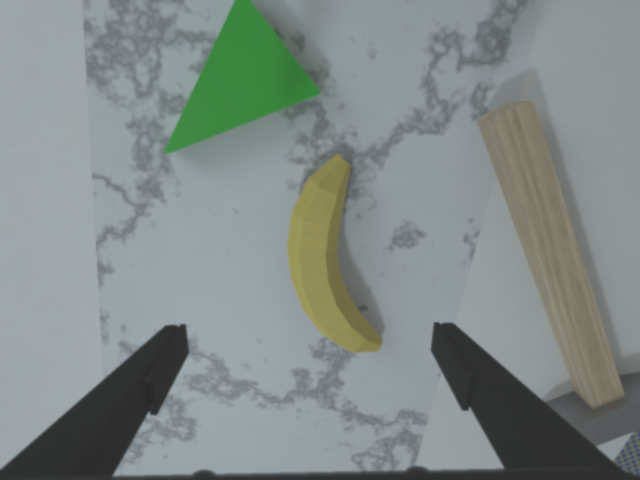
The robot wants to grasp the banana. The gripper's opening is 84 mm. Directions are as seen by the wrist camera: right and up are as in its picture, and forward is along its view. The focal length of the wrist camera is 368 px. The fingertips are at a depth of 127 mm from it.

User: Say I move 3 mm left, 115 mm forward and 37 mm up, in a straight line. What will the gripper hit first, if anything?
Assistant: The table

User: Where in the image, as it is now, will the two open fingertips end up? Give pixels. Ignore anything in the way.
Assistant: [246, 234] and [374, 233]

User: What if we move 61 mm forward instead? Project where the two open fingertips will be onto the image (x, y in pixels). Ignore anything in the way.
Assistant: [231, 306] and [395, 305]

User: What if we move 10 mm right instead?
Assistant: [216, 338] and [459, 335]

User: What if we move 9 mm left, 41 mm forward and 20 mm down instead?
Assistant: [200, 358] and [384, 356]
